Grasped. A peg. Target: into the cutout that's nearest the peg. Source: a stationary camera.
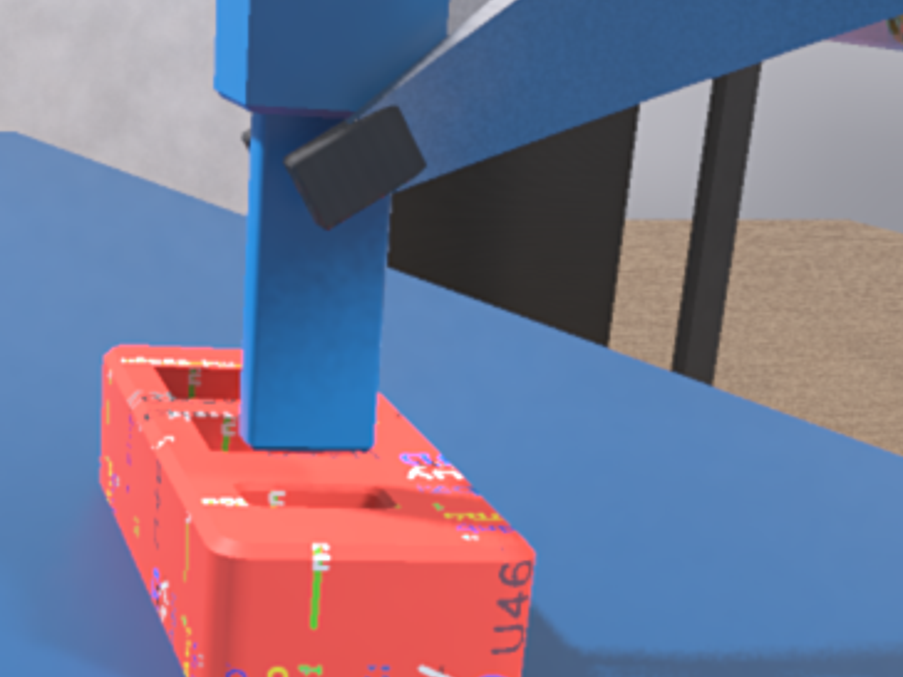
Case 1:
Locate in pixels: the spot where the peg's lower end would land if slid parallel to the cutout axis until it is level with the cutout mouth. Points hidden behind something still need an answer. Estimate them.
(303, 487)
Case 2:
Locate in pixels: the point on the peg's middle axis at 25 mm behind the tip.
(315, 263)
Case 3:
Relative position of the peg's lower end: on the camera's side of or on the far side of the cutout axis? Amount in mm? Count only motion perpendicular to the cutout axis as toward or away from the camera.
4 mm to the far side
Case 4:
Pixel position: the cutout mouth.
(314, 495)
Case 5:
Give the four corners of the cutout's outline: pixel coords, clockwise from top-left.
(238, 483), (374, 486), (392, 507), (252, 504)
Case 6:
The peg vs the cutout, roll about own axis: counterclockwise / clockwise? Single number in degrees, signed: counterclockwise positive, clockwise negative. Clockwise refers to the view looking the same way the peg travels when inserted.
-1
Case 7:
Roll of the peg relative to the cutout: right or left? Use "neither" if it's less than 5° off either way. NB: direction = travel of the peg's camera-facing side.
neither
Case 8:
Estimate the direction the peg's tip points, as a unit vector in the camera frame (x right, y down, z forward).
[-0.07, 0.91, 0.40]
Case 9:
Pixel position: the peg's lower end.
(306, 446)
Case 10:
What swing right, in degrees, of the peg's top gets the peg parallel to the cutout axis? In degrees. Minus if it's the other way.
+1
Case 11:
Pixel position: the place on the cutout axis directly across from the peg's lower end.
(318, 454)
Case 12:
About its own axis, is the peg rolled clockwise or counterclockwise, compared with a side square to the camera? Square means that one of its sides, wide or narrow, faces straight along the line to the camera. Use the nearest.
Counterclockwise
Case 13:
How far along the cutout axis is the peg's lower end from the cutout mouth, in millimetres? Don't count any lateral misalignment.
6 mm
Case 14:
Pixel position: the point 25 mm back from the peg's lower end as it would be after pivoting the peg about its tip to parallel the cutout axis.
(319, 264)
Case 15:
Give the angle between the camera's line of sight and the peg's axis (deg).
78
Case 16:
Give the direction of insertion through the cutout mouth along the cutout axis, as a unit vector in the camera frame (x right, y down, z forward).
[-0.09, 0.90, 0.43]
